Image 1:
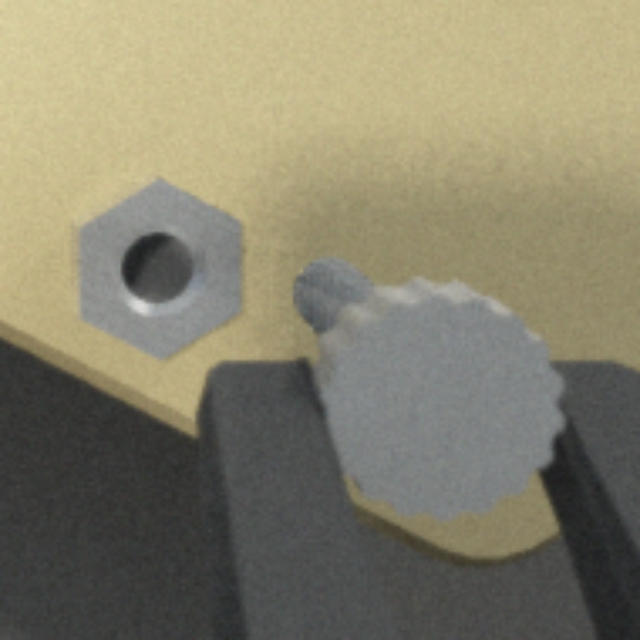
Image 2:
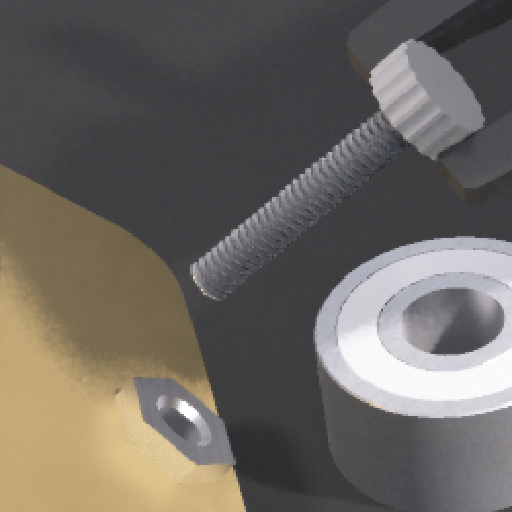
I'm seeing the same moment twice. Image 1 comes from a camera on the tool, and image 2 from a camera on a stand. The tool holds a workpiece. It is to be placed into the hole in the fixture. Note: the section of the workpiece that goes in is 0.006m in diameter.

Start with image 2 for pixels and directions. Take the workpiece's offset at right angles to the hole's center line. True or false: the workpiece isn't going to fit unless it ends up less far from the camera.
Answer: True
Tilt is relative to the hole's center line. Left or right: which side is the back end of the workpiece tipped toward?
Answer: Right
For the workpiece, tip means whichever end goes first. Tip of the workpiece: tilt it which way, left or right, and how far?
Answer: 8° to the right
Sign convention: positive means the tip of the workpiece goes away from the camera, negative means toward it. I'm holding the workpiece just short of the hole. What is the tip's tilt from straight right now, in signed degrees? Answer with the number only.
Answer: 4
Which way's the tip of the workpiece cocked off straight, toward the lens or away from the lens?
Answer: Away
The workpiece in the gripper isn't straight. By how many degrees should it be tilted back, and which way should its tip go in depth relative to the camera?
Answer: 4°, tip toward the camera
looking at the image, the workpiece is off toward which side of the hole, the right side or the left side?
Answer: the left side
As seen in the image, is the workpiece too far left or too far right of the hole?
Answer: Too far left
